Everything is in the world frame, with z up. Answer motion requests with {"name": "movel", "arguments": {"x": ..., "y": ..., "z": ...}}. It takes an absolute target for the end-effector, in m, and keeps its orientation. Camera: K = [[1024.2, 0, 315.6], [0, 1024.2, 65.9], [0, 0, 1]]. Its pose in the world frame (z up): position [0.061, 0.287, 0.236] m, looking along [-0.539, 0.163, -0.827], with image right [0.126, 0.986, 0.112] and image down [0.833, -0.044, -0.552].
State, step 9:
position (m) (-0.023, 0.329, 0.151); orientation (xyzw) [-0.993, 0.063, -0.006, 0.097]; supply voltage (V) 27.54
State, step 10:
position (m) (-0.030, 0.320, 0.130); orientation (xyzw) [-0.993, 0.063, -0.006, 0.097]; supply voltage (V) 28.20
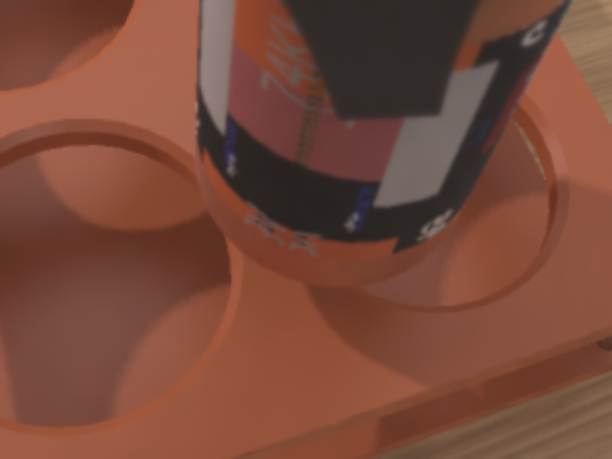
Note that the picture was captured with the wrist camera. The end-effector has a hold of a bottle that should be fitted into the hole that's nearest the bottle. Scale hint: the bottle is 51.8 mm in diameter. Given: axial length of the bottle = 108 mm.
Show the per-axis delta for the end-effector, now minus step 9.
(-0.007, -0.009, -0.021)

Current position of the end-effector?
(-0.030, 0.320, 0.130)
